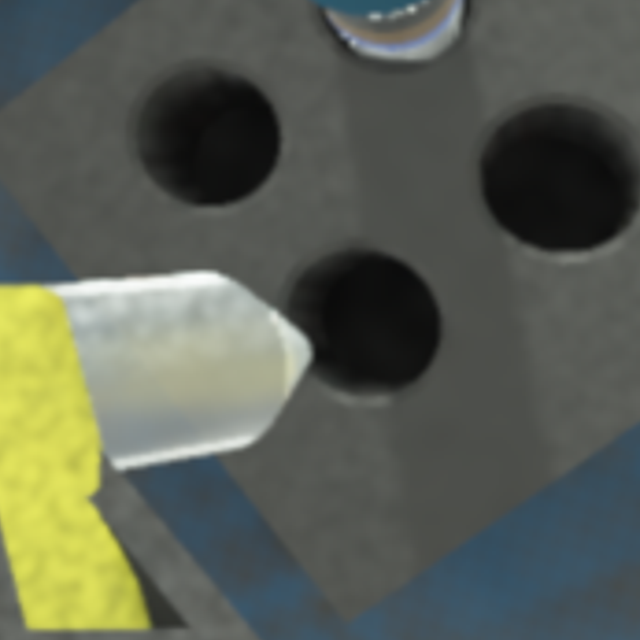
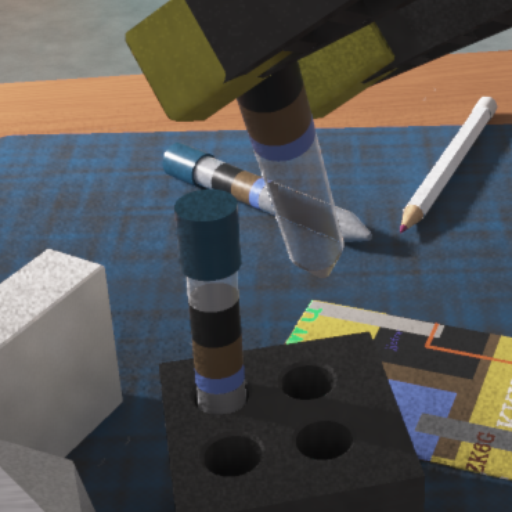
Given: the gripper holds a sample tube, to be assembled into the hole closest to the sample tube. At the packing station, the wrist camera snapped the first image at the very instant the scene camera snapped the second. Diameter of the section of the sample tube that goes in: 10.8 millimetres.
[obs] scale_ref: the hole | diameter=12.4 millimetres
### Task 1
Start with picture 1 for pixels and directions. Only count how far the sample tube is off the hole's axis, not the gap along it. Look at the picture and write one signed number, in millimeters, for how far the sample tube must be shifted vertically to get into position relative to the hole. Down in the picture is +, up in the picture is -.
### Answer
-1.7 mm
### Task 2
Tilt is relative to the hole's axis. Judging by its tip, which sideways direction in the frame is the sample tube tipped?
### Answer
Right
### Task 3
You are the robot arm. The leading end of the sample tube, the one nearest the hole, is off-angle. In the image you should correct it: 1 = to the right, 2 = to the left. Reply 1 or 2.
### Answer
2
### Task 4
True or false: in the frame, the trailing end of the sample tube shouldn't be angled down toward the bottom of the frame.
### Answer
True
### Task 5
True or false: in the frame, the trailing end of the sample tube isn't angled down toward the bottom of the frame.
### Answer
False
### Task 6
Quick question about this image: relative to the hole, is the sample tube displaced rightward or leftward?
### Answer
It's displaced leftward.
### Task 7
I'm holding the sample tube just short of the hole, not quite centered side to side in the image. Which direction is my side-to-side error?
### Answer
Leftward.
